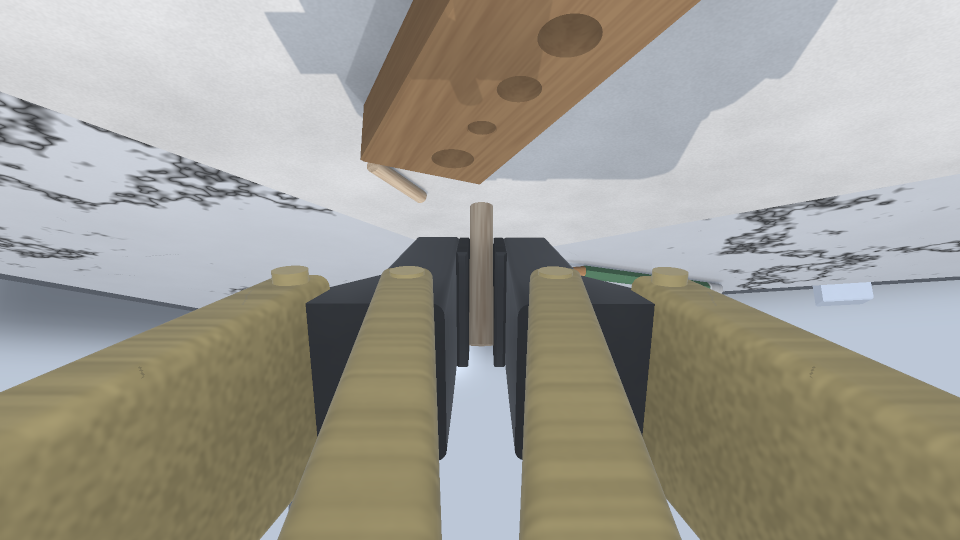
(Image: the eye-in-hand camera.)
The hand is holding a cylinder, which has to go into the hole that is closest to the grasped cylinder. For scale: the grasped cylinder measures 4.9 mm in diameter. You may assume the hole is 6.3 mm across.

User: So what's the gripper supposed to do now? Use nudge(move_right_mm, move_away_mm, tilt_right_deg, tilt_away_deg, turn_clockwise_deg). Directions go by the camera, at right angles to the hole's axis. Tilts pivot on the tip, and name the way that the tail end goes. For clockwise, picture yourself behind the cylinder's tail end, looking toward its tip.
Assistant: nudge(0.0, -0.2, 0, 0, 0)
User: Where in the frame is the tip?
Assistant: [481, 206]
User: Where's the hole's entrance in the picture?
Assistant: [481, 128]
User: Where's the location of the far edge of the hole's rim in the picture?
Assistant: [481, 135]
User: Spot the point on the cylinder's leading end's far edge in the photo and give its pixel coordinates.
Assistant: [481, 210]
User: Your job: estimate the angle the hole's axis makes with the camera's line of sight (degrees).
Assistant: 61°
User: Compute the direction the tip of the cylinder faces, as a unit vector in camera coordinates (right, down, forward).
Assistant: [0.00, -0.97, 0.24]
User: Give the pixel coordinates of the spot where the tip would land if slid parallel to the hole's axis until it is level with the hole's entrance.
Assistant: [481, 129]
